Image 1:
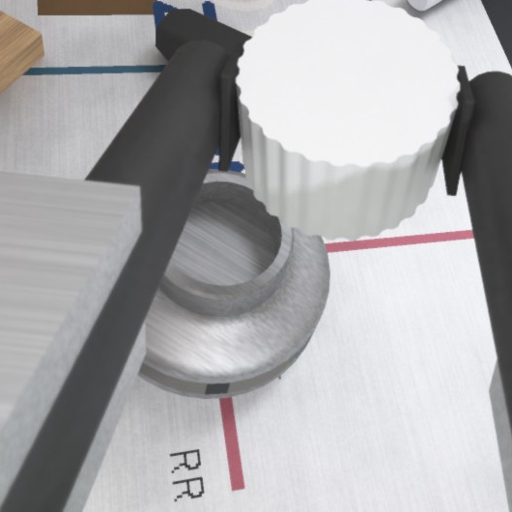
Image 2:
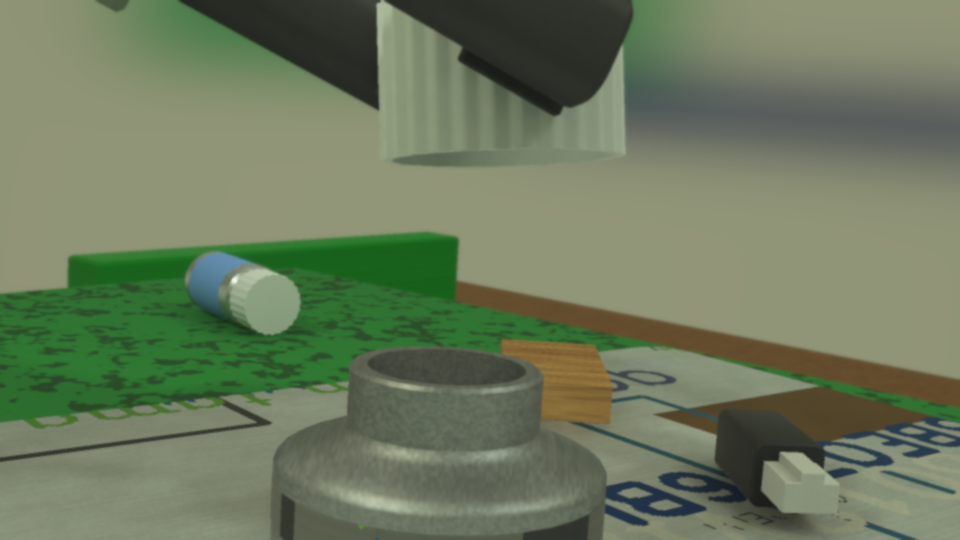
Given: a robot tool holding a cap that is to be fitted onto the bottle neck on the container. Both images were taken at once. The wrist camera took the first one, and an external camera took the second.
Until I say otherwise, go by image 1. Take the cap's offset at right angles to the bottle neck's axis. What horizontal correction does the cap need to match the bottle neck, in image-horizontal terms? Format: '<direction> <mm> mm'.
left 21.6 mm

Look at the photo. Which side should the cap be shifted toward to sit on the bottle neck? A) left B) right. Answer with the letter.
A

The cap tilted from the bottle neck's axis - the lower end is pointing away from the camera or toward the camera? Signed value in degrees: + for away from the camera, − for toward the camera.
3

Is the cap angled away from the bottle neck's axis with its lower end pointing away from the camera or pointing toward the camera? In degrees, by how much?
Away, 3°

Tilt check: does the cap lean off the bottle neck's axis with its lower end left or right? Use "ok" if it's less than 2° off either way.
Right

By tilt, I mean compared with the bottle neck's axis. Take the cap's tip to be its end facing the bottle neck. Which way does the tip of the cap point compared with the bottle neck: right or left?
Right
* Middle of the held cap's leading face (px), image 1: [340, 155]
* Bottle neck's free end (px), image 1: [222, 231]
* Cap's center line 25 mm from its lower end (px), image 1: [348, 78]
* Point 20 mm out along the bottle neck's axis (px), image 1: [230, 188]
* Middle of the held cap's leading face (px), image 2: [502, 158]
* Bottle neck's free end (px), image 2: [446, 366]
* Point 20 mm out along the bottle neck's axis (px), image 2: [453, 262]
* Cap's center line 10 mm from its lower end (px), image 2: [501, 100]
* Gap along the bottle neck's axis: 41.3 mm
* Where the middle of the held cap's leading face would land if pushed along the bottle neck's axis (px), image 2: [487, 394]
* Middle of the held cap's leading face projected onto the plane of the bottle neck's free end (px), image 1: [305, 247]

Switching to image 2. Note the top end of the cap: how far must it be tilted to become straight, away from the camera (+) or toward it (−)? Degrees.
-8°

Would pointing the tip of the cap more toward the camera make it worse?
Yes
